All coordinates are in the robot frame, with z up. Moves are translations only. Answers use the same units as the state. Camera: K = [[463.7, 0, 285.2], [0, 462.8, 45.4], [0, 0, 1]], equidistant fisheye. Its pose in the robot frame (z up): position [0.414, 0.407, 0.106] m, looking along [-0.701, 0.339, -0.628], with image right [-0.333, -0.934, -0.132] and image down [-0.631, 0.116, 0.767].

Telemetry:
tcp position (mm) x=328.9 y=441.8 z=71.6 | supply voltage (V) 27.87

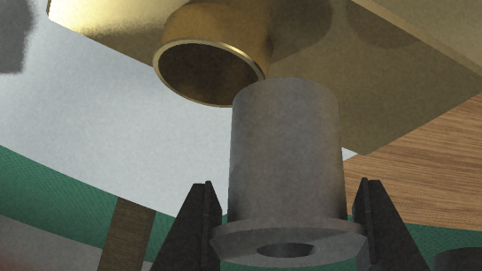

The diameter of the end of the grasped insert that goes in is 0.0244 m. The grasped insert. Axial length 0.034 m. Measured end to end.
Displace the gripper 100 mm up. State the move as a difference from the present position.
x=0.0 y=0.0 z=100.0

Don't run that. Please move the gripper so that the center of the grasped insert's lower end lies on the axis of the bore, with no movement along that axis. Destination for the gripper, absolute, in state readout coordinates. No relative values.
x=337.3 y=459.2 z=71.6
